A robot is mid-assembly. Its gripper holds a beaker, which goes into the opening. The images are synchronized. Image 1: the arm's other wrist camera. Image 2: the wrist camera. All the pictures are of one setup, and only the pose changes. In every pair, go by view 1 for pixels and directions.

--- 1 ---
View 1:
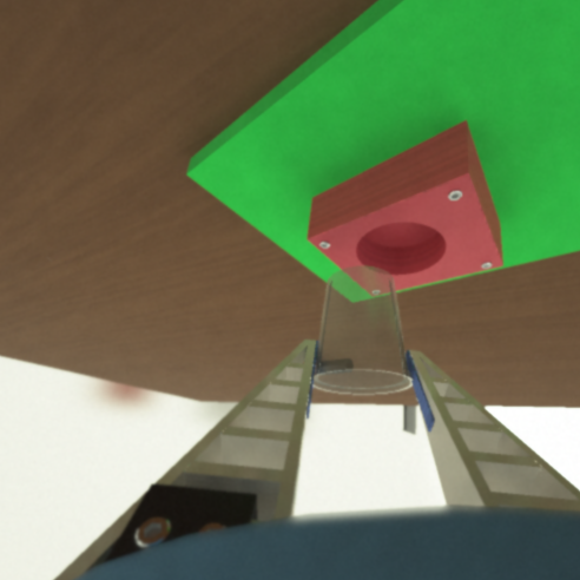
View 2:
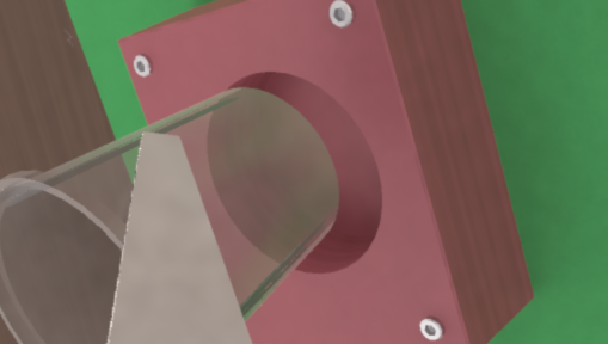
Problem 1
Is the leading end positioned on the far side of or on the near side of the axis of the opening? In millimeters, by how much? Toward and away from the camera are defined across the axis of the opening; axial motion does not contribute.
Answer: Near side, 10 mm
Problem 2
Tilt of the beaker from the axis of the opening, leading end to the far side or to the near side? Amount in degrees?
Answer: Far side, 1°
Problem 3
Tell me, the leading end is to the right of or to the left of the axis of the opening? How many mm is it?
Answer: Left, 15 mm
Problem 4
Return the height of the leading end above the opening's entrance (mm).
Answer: 21 mm

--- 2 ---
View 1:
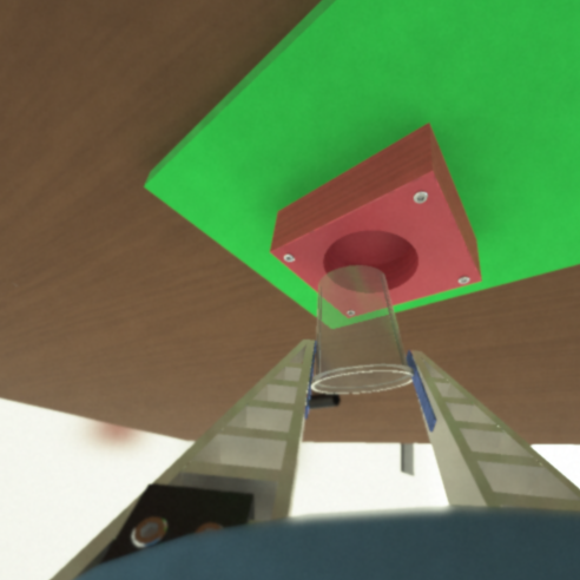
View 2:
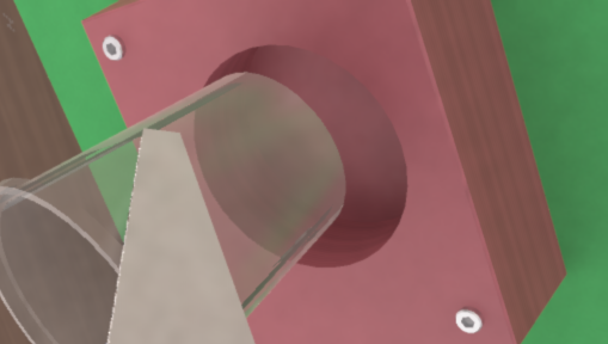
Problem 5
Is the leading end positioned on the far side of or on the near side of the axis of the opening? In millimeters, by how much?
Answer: Near side, 1 mm
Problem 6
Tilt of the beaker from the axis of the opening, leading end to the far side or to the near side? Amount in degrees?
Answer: Near side, 7°
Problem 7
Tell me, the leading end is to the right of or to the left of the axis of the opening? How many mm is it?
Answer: Left, 7 mm
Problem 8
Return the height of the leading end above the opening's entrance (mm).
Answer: 10 mm

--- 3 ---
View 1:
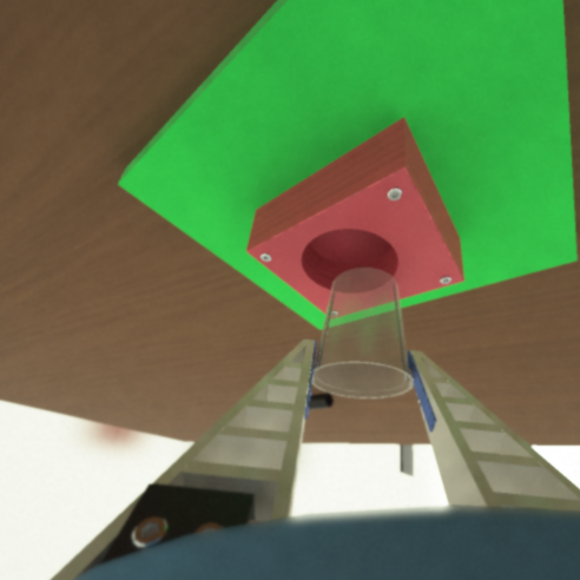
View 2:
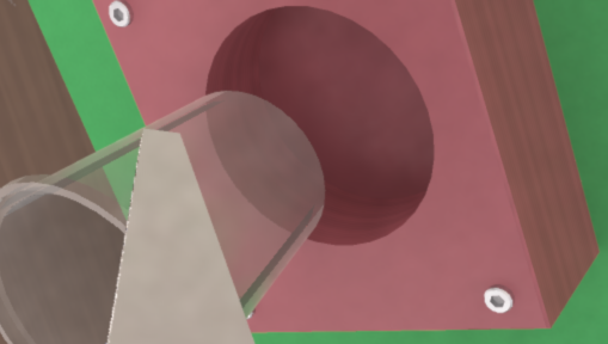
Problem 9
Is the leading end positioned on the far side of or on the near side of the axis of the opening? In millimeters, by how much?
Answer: Far side, 6 mm
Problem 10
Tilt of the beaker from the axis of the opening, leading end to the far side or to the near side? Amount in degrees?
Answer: Far side, 1°
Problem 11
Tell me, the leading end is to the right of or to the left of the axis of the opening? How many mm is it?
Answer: Right, 6 mm
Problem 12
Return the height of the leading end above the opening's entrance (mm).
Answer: 6 mm

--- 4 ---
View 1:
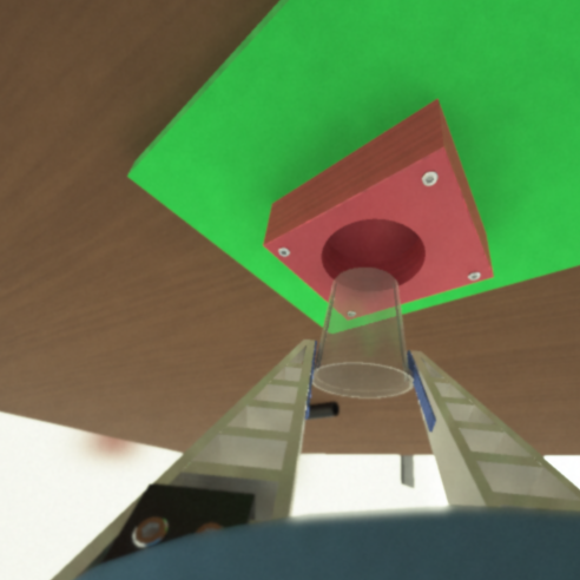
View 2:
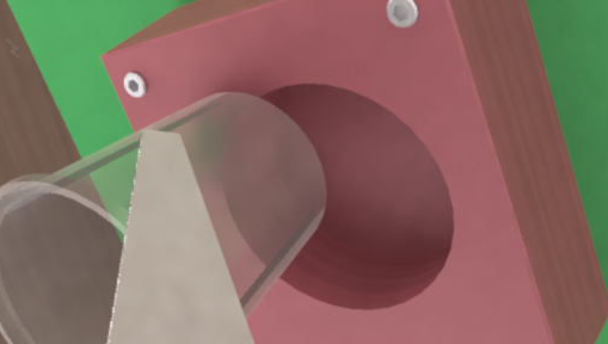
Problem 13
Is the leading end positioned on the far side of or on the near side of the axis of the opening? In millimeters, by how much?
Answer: Far side, 12 mm
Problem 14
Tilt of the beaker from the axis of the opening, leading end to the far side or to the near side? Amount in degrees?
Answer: Near side, 2°
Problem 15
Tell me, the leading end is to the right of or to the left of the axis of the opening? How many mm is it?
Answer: Left, 2 mm
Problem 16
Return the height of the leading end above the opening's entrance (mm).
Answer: 4 mm
